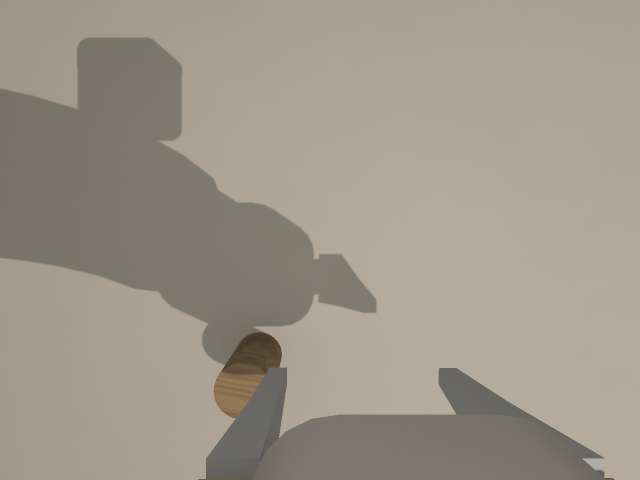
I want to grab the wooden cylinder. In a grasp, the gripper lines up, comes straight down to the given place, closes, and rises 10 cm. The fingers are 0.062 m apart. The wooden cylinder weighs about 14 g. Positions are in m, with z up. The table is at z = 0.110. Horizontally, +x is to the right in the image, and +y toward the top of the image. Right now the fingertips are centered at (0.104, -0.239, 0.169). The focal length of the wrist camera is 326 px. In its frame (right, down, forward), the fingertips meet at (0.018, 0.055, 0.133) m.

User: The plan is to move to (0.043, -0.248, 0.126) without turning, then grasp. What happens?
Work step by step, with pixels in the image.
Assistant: Open fingertips: (181, 356) and (296, 356)
Their height above the table: 0.016 m
Way in: clear.
The fingers overlap it by 0.026 m from their tips.
Width at the pads: 0.026 m
Once gripped, the pads press on it head-on.
Weight: about 14 g
Center of mass: (252, 370), 0.006 m horizontally from the middle of where it's gripped
The pads can hold that.
Answer: It's held firmly, and lifts cleanly.

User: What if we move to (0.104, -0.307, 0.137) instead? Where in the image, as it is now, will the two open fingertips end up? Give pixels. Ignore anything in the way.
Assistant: (293, 475) and (412, 475)

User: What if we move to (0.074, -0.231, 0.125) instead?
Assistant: (238, 323) and (353, 323)

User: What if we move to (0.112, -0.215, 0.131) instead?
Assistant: (310, 295) and (428, 296)

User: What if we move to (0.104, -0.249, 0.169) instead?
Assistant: (287, 399) and (438, 399)

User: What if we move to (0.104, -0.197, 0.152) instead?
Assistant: (289, 267) and (426, 268)

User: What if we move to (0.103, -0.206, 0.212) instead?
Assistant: (268, 326) and (495, 327)
